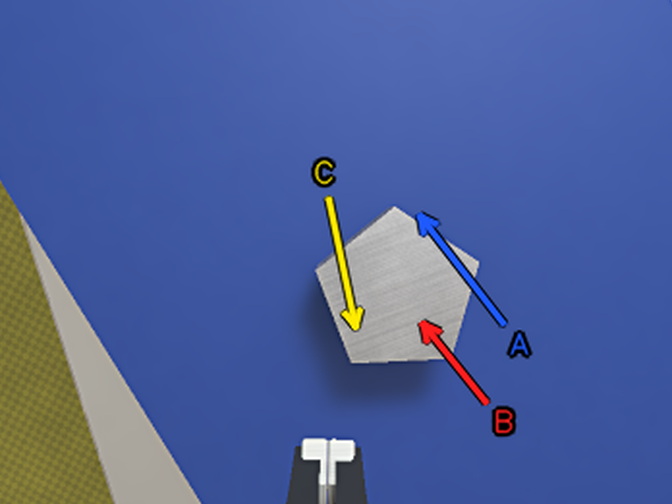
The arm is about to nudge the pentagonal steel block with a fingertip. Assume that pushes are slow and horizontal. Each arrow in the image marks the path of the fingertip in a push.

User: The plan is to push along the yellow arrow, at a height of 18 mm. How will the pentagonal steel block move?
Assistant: It slides, and turns counterclockwise by about 50° (seen from above).
